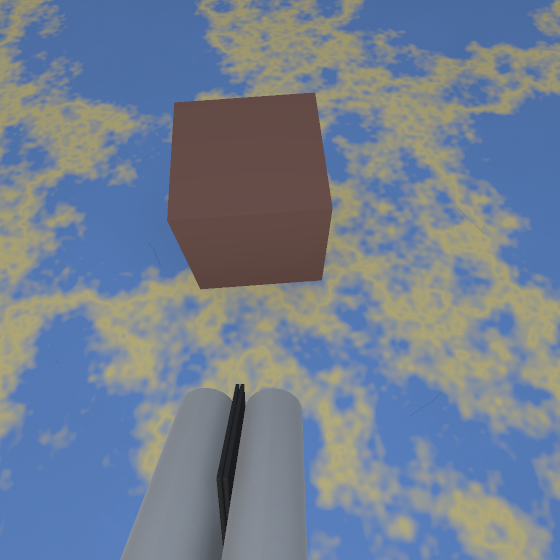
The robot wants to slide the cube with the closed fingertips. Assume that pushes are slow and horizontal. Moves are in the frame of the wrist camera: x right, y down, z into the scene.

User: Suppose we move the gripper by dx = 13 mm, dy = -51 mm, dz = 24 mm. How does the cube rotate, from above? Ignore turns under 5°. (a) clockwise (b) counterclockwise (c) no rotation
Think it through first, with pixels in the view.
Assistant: The push goes from [242, 432] to [299, 202].
In the view, it goes mostly up.
The center of mass is at [253, 198]. Projected to the push's height, it's at [248, 163].
The push's line passes right of the center of mass.
Pushing up, right of the center of mass, turns it counterclockwise.
Answer: b
